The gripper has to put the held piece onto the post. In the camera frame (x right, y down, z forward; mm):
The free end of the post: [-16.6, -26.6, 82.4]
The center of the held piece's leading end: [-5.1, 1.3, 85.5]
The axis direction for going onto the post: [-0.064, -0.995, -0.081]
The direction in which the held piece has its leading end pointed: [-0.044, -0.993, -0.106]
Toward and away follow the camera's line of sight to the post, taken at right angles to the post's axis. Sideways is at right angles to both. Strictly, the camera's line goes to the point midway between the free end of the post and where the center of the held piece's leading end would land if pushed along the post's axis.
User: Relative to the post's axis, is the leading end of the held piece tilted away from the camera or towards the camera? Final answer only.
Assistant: Towards

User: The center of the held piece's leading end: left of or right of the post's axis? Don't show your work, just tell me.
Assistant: Right

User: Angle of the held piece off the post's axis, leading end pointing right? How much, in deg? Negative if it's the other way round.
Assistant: 1
